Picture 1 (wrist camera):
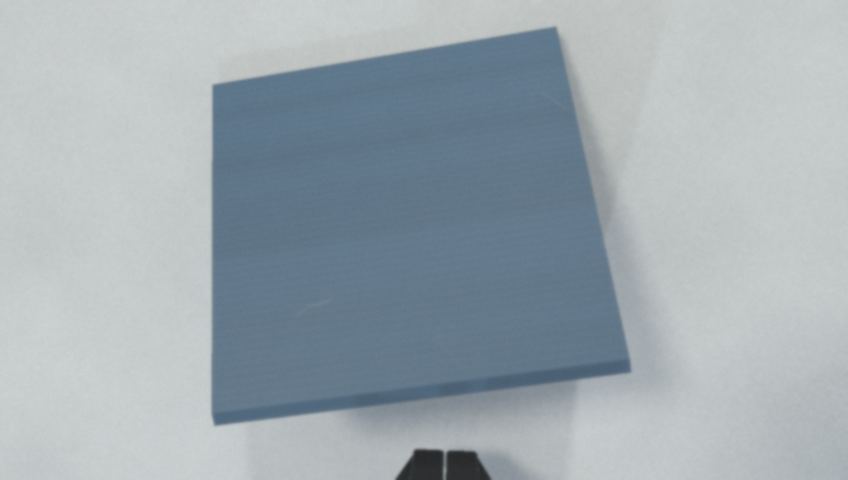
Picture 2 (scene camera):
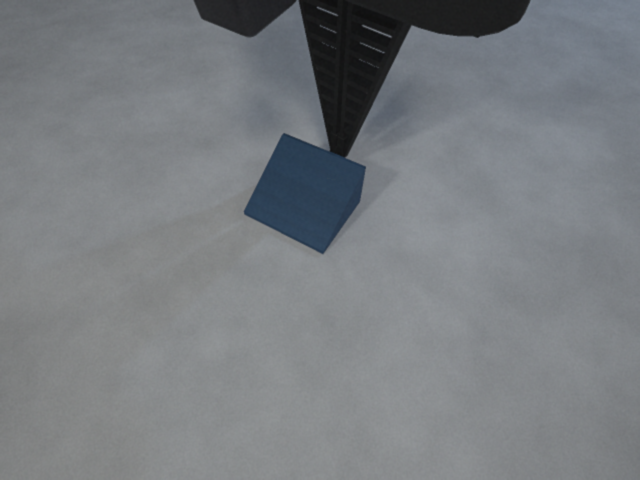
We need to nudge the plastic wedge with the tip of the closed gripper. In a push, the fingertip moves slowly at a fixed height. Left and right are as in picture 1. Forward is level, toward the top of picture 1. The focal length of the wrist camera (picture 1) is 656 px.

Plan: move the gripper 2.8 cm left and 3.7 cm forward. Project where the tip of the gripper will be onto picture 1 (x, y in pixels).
(275, 262)

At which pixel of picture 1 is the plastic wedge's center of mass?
(407, 246)

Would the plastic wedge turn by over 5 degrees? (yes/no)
yes

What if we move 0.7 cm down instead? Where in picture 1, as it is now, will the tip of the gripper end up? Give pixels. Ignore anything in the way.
(445, 448)

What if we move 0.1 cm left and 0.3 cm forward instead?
(438, 454)
